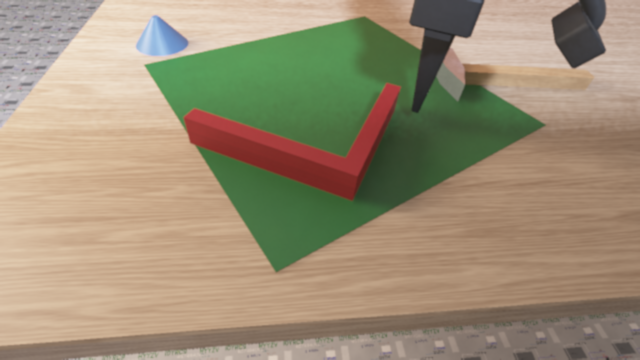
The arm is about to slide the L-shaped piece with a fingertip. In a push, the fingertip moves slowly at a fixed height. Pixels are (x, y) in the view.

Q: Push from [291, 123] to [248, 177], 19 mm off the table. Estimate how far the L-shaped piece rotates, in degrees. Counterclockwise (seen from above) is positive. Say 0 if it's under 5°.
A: 18
